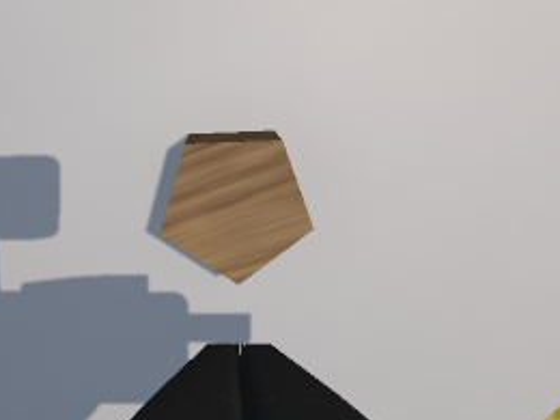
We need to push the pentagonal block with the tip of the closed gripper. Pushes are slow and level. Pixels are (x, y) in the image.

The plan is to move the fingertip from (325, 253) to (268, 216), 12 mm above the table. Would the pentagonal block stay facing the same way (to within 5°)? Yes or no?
Yes
